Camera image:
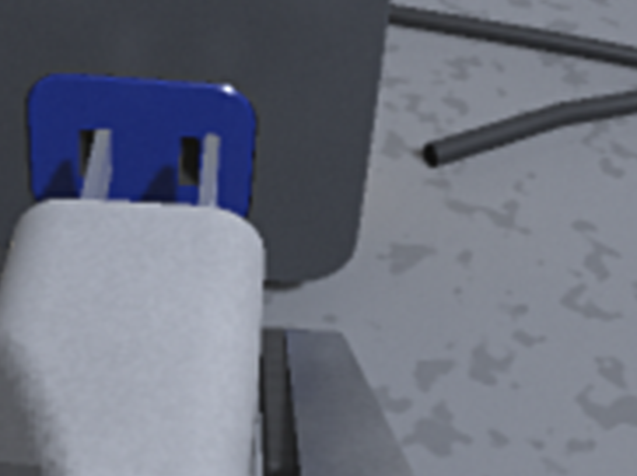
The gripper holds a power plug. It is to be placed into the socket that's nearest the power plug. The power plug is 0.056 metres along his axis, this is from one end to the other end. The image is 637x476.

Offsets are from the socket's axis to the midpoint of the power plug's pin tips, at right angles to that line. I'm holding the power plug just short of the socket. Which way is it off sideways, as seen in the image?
Right.
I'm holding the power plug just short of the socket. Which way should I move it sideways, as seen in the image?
Left.
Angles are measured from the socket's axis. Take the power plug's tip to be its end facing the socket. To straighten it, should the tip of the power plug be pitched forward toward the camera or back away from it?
The tip should be pitched back away from the camera.
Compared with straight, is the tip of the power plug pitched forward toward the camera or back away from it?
The tip is pitched forward toward the camera.
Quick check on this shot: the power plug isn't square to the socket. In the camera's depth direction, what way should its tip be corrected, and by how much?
Away from the camera, 4.2°
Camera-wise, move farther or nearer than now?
Farther
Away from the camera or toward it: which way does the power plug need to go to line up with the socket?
away
